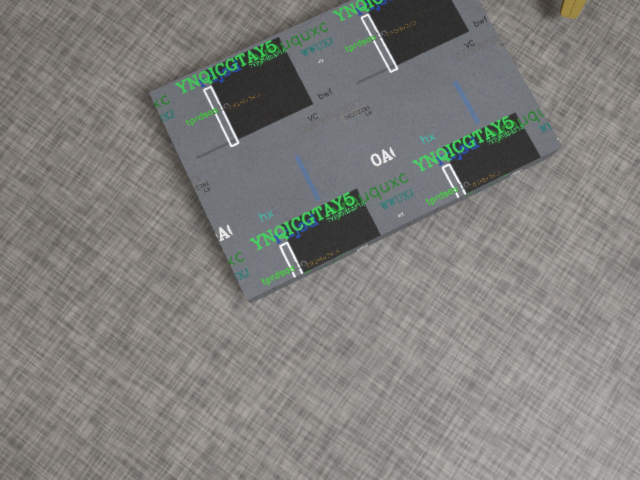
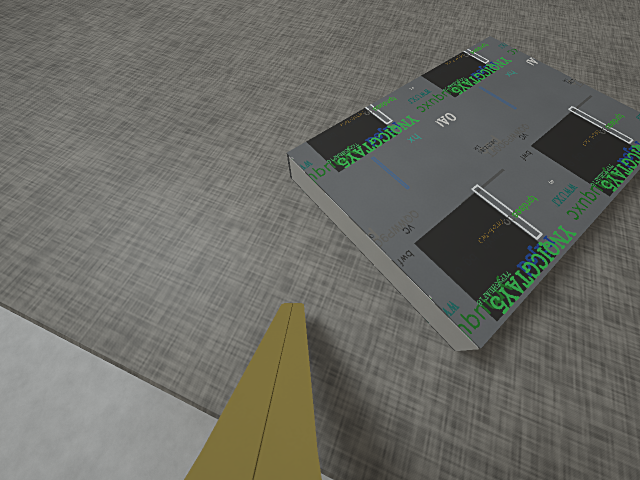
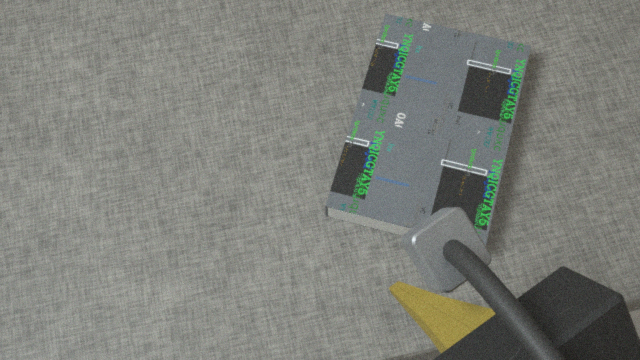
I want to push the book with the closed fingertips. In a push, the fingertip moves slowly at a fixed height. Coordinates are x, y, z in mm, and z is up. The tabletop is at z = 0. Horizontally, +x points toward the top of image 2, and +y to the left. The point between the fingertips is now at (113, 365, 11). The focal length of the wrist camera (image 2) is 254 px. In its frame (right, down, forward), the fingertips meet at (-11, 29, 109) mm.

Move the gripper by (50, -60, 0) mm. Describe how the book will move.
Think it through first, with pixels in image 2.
The push goes from (293, 306) to (413, 208).
In image 2, it goes mostly right.
The center of mass is at (476, 154).
The push's line passes through the center of mass.
Pushing right, through the center of mass, slides it with almost no turn.
Answer: It slides along with almost no turn.

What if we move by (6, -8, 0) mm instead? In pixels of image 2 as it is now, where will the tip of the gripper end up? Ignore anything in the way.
(311, 291)

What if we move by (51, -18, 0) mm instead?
(333, 207)

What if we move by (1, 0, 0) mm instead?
(293, 305)
